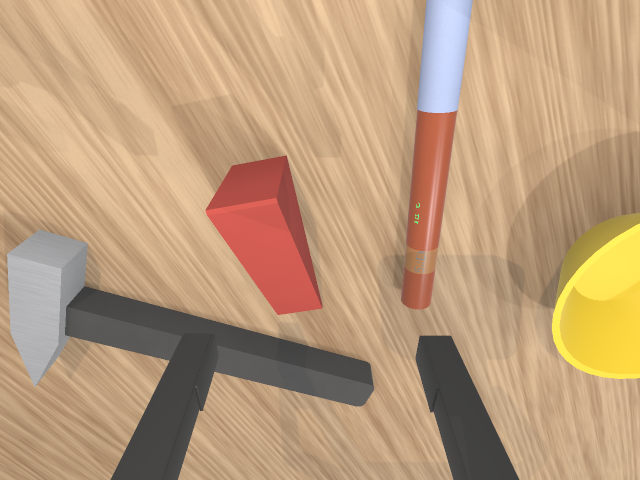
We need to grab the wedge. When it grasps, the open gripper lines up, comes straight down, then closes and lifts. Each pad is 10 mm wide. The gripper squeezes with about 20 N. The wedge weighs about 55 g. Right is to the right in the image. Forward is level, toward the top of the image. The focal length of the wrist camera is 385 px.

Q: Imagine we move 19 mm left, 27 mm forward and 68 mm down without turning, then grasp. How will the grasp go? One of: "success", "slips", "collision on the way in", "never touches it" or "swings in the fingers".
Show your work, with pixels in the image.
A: Open fingertips: (202, 187) and (348, 188)
Their height above the table: 13 mm
Way in: clear.
The fingers overlap it by 35 mm from their tips.
Width at the pads: 27 mm
Once gripped, the pads press on it about 5° from head-on.
Weight: about 55 g
Center of mass: (272, 236), 23 mm horizontally from the middle of where it's gripped
The pads can hold that.
Answer: success
